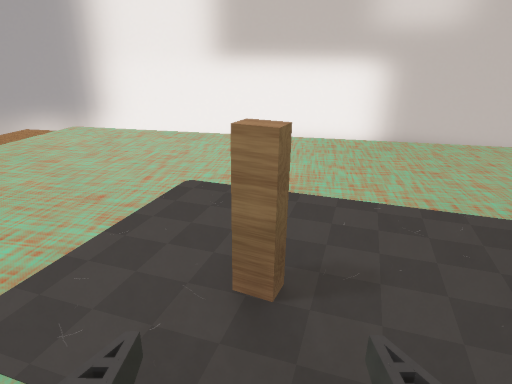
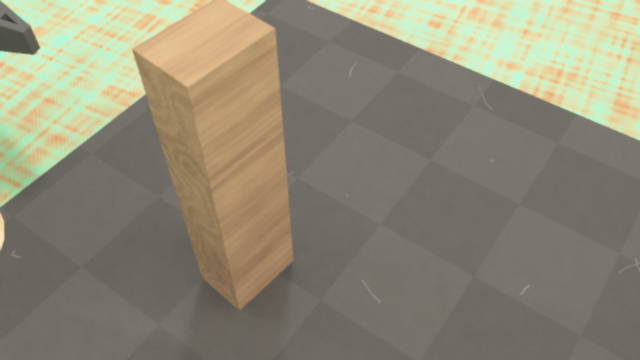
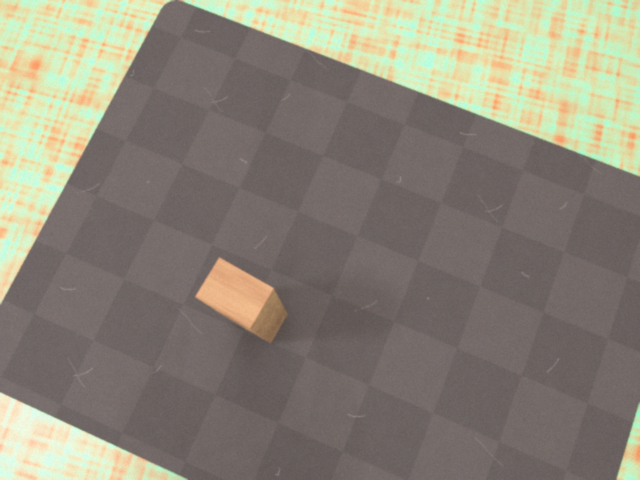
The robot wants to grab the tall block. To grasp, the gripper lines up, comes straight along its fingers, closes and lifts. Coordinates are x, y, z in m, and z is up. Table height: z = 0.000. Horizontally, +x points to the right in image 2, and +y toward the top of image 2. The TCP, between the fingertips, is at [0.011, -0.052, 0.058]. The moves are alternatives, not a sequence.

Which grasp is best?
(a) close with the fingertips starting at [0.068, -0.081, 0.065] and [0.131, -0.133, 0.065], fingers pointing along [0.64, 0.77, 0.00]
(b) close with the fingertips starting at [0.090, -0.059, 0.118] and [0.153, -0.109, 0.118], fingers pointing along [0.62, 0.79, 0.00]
(b)

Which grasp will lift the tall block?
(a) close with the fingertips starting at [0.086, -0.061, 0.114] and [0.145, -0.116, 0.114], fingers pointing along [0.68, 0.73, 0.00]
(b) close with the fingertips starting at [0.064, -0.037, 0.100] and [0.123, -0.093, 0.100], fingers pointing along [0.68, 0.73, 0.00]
(a)

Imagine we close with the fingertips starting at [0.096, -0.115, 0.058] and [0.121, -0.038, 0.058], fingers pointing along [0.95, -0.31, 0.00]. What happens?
A finger catches its edge, and pushes it aside.

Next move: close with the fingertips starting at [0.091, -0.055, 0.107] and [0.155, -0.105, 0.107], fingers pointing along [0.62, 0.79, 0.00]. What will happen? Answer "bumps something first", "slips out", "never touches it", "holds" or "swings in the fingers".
holds

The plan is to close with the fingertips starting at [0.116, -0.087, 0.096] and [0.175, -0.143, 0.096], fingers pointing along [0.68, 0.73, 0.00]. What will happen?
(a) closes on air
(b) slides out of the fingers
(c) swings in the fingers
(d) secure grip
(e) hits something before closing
e
